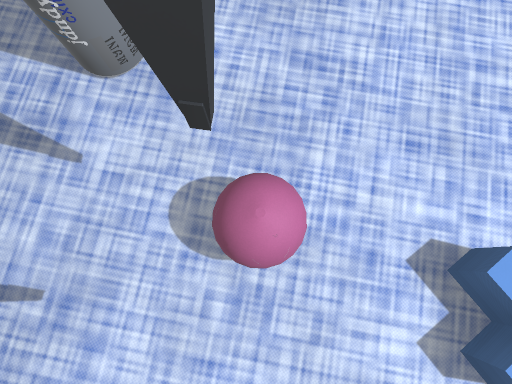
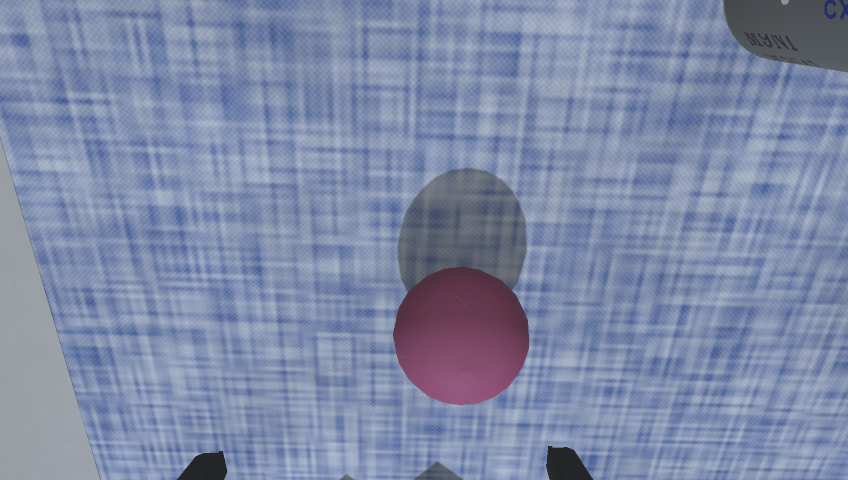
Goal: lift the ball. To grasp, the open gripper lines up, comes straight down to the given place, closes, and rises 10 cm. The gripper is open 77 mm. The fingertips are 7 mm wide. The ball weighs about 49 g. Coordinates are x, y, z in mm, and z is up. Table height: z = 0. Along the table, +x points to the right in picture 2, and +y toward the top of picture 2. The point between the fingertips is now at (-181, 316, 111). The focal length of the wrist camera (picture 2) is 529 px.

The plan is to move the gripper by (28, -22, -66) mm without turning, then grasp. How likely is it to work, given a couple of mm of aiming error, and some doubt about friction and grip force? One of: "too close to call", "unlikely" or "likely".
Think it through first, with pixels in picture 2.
Open fingertips: (369, 363) and (577, 360)
Their height above the table: 45 mm
Way in: clear.
The fingers overlap it by 9 mm from their tips.
They meet a corner or a slope.
That's too steep for friction to hold.
Answer: unlikely

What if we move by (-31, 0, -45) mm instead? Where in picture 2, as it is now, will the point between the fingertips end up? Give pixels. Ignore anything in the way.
(298, 348)

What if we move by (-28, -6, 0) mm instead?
(270, 477)
